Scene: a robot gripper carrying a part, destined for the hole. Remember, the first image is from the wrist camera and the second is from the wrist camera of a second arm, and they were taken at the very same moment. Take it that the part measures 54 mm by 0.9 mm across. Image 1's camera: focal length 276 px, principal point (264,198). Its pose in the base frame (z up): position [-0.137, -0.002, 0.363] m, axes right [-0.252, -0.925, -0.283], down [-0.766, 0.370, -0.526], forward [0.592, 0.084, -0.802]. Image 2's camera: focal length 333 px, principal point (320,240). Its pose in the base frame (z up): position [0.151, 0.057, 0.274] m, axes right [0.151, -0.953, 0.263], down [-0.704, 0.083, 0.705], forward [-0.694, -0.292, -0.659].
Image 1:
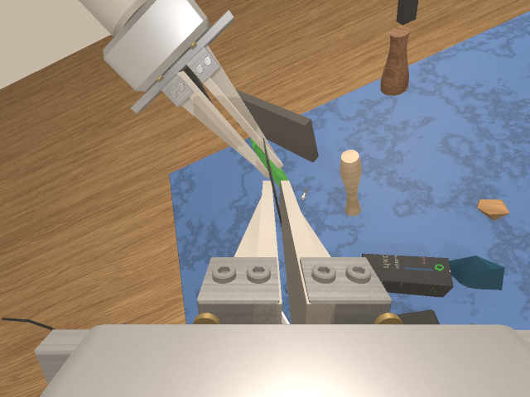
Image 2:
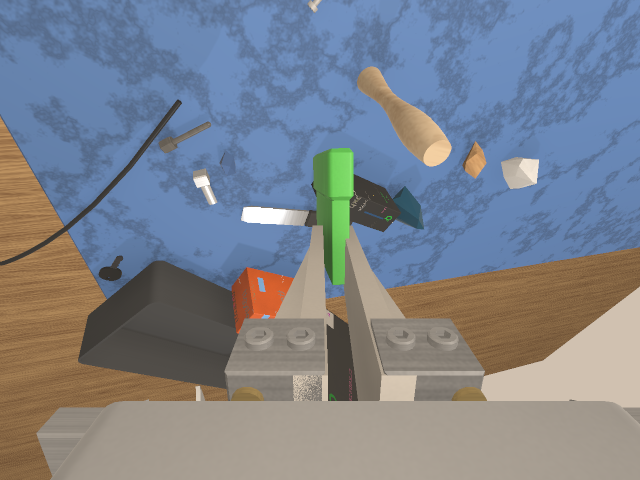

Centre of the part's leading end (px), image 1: (270,171)
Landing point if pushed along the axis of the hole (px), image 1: (269,164)
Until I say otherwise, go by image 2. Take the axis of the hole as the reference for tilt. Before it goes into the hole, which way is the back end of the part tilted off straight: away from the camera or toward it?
The back end is tilted 2° toward the camera.
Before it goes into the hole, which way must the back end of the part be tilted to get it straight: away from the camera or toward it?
The back end must be tilted 2° away from the camera.
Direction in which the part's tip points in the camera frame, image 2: [-0.01, -0.98, -0.18]
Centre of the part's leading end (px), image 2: (334,314)
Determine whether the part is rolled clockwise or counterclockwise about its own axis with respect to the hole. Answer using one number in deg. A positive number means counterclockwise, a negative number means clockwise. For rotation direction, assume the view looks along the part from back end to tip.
-21
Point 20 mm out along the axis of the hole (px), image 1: (276,179)
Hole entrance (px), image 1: (274,172)
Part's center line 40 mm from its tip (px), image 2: (334,387)
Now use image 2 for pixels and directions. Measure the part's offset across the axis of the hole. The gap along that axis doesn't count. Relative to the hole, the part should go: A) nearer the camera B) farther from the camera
B
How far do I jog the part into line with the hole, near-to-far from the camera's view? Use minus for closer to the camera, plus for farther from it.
+9 mm
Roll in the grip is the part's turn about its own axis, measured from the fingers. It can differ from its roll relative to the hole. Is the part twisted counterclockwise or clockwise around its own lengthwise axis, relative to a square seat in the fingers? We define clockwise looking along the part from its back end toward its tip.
Counterclockwise
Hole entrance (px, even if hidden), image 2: (330,264)
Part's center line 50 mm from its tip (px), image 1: (274,189)
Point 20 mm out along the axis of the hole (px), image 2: (330,301)
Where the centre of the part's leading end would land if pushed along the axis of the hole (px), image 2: (334,270)
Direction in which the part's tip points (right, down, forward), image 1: [-0.02, -0.33, 0.95]
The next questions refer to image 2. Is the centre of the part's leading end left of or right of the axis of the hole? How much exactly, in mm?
Right, 2 mm
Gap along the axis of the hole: 23 mm
